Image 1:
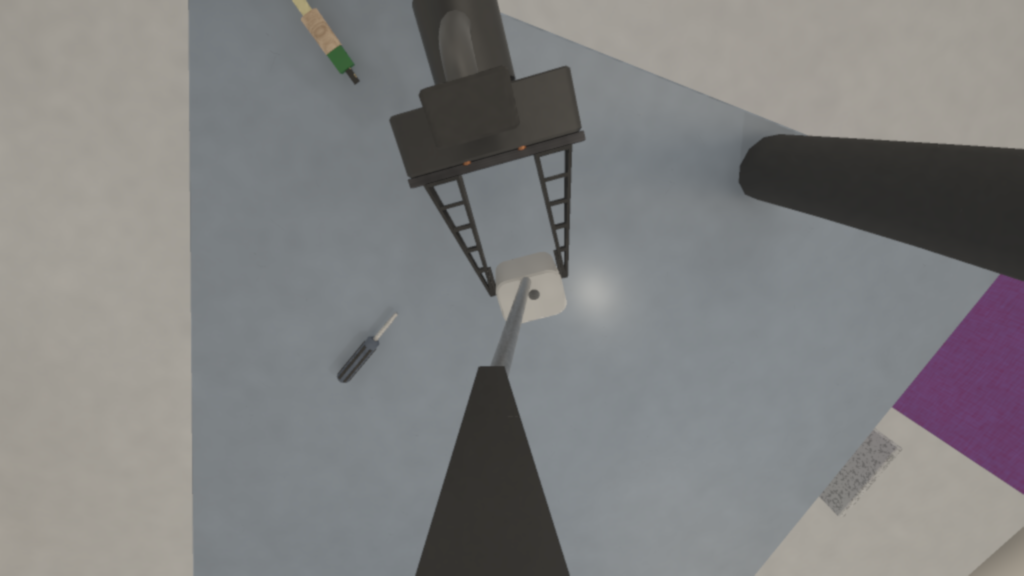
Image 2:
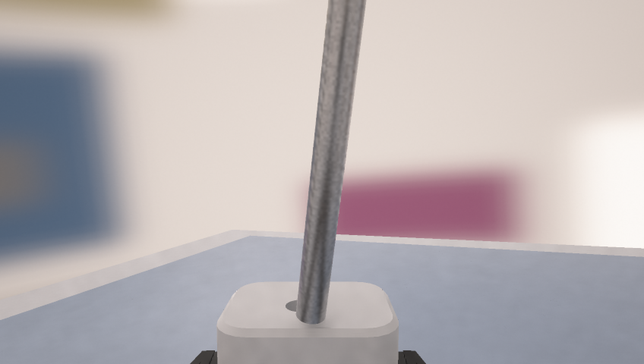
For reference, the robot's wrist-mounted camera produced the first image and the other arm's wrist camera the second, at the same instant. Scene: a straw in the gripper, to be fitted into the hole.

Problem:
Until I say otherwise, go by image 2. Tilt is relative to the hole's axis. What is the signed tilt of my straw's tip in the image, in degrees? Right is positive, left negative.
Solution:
-5.6°

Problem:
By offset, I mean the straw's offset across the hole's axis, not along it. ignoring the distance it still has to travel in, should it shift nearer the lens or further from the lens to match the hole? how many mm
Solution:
further from the lens, 11.4 mm

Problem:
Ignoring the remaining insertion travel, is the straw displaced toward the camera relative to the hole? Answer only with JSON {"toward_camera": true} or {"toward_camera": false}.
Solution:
{"toward_camera": true}

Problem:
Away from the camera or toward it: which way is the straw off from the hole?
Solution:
toward

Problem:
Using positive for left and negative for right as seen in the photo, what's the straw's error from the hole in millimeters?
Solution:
-2.4 mm

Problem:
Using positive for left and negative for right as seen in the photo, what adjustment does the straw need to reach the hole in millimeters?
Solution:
+2.4 mm

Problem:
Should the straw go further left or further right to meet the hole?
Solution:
left

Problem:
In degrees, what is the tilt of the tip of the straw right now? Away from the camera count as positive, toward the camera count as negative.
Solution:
+12.1°

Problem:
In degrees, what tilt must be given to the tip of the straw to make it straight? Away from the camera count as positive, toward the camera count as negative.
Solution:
-12.1°

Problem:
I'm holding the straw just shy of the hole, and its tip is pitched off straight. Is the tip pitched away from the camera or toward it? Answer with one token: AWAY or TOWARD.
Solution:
AWAY
